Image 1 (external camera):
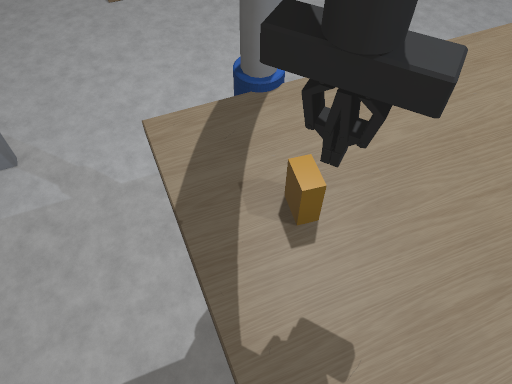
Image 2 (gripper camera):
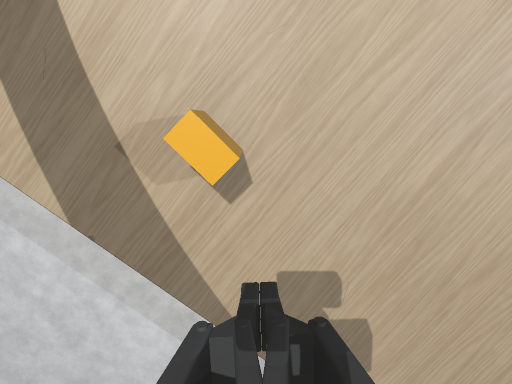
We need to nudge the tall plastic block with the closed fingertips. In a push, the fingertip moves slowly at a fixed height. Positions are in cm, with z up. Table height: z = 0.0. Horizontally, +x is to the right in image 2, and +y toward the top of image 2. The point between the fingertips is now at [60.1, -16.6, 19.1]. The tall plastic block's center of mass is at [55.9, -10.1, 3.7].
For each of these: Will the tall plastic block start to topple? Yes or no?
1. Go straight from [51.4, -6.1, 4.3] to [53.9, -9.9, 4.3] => No
